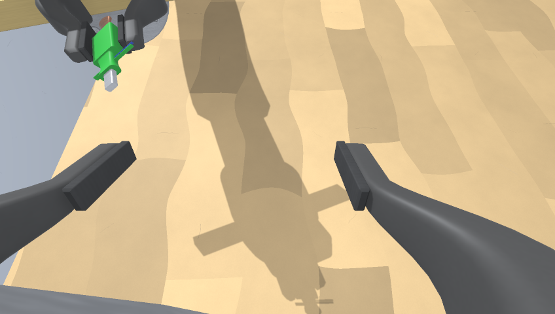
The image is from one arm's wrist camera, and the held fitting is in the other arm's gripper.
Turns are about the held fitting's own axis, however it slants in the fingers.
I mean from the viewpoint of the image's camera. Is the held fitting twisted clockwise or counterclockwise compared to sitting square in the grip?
Counterclockwise

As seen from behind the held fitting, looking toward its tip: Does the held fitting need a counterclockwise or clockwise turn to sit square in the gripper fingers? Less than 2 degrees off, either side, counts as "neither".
Counterclockwise

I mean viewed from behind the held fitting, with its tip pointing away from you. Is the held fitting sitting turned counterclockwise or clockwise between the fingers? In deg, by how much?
Clockwise, 26.2 degrees

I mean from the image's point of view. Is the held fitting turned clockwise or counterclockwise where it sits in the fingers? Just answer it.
Counterclockwise
